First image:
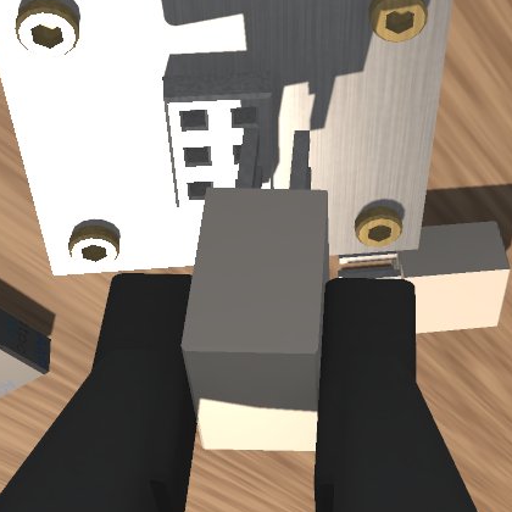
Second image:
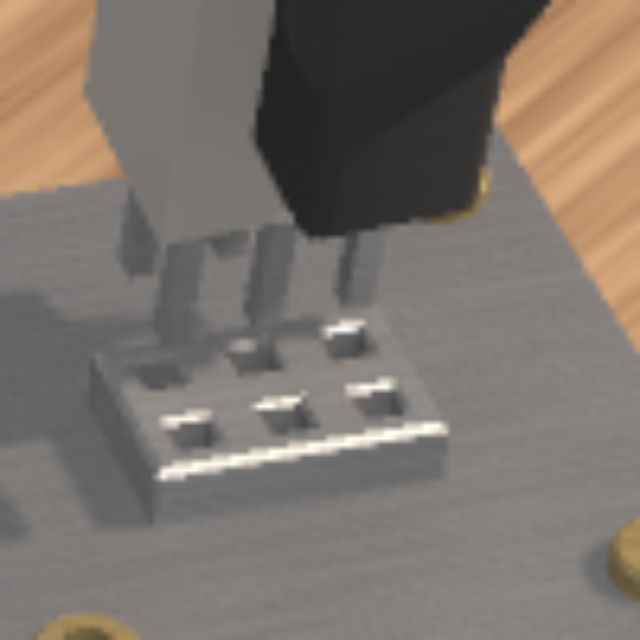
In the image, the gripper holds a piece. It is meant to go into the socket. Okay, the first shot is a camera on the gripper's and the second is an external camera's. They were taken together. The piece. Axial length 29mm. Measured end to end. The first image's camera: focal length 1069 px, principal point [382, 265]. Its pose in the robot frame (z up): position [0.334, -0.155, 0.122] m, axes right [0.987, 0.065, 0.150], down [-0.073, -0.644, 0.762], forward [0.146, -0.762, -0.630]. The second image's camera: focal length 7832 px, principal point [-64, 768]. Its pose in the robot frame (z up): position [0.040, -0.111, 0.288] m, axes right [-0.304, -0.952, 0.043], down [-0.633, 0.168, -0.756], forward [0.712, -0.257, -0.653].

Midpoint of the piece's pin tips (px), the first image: [279, 171]
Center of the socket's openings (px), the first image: [222, 155]
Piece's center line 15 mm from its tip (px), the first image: [268, 283]
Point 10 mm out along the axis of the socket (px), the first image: [227, 226]
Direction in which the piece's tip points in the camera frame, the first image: [0.01, -0.77, 0.64]
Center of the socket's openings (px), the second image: [269, 386]
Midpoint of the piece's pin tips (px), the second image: [244, 282]
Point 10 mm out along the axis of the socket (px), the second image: [283, 230]
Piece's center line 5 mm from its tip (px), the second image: [256, 214]
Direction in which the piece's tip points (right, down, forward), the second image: [-0.10, 0.65, 0.76]
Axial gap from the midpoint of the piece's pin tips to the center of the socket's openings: 2 mm
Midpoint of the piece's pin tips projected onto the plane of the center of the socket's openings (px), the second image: [241, 318]
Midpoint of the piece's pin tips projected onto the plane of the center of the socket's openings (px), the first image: [277, 155]
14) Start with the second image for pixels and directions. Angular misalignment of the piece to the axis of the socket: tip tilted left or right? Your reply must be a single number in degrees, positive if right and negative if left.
-4
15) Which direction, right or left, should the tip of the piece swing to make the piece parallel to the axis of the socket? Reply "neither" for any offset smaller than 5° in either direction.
neither
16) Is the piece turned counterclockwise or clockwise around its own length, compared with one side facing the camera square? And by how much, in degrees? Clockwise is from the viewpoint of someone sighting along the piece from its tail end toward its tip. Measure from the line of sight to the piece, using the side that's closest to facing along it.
28° counterclockwise
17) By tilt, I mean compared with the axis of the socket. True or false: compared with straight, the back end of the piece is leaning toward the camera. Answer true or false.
true
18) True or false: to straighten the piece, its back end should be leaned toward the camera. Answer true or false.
false
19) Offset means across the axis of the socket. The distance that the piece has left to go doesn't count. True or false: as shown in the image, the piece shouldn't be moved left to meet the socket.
True
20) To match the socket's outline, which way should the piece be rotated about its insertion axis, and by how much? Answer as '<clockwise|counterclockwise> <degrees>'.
clockwise 2
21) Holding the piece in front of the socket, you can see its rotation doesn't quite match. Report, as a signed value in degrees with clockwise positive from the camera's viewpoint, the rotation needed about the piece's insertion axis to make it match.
+2 degrees
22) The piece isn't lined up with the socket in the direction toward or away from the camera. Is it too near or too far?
Too far
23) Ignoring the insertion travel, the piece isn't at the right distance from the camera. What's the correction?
Bring it closer to the camera.
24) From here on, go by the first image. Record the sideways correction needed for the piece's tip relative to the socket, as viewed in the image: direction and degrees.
Left, 9°
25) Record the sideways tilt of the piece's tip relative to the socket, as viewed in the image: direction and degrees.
Right, 9°
